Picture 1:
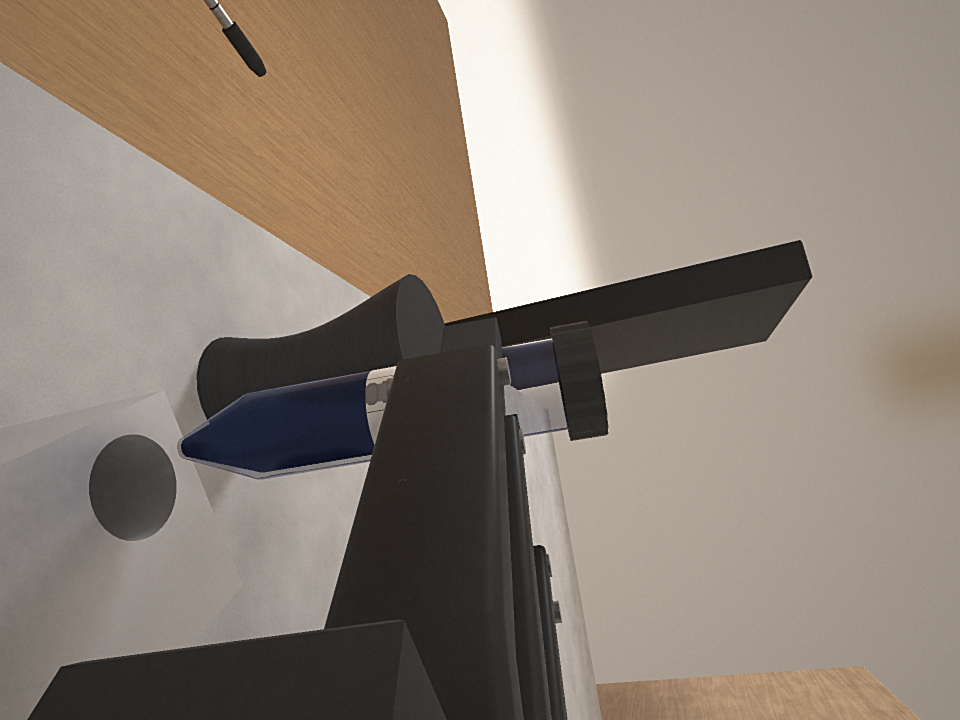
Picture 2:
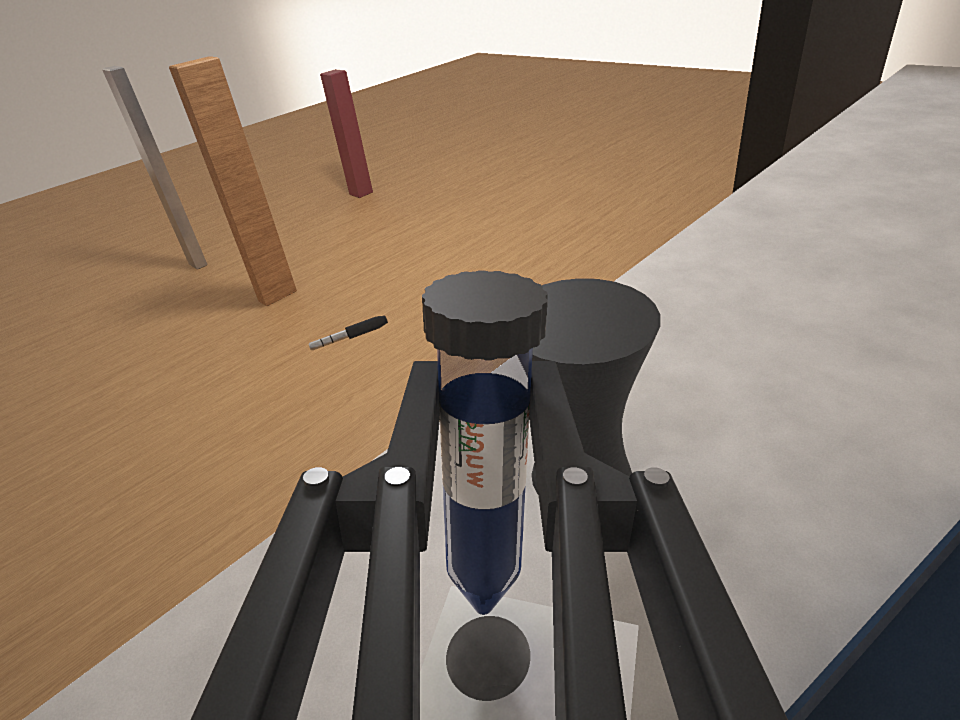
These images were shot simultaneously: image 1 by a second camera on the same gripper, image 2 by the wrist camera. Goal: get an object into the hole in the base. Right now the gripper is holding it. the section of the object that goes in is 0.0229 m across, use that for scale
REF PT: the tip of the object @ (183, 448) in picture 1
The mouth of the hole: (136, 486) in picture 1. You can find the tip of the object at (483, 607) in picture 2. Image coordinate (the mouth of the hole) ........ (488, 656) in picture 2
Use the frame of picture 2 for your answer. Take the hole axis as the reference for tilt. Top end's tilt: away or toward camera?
away
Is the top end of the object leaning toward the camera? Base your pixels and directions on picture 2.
No
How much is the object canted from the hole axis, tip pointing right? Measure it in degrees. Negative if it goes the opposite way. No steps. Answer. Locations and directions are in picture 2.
-7
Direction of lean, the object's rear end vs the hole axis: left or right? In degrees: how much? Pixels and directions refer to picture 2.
right, 7°
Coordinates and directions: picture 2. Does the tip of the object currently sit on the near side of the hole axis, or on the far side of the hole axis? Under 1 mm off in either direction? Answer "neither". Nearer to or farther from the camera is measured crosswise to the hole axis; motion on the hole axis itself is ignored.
far side
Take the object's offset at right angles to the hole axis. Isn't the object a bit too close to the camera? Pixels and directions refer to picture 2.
No
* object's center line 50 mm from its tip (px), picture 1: (364, 417)
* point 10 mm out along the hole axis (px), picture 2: (484, 639)
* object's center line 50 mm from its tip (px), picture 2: (484, 490)
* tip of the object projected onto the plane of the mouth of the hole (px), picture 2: (485, 618)
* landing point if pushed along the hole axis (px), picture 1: (162, 452)
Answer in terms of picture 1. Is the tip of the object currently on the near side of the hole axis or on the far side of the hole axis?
far side
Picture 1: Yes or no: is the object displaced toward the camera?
No
